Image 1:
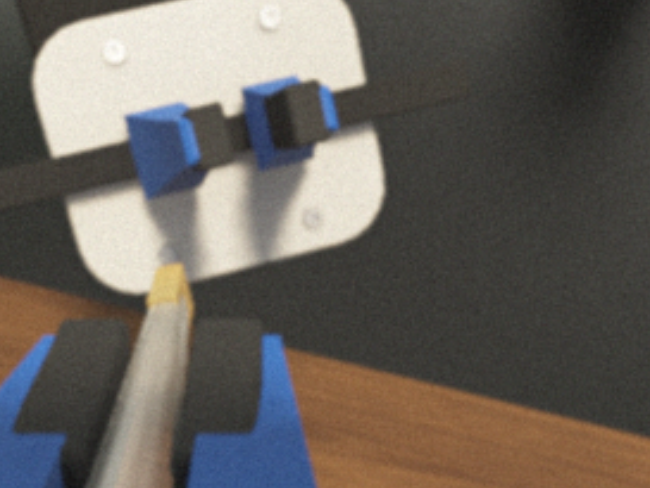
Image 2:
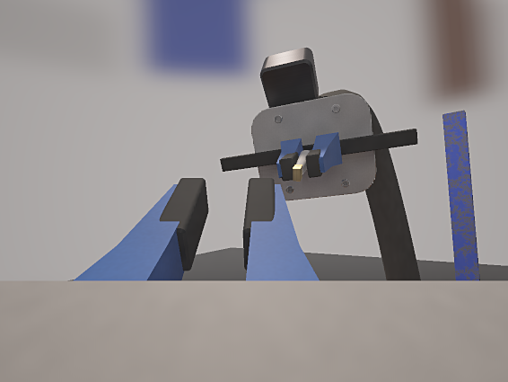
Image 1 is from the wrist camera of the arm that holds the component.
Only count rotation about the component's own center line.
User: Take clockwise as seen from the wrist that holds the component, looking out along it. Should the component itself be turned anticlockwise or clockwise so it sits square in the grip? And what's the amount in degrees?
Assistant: 9° clockwise
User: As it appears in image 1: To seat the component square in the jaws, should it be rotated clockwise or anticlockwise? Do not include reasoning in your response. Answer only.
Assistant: Clockwise
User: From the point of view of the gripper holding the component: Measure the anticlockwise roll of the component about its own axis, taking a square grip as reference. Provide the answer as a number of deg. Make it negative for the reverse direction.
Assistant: 9
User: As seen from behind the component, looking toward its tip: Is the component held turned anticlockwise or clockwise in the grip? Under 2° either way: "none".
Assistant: Anticlockwise
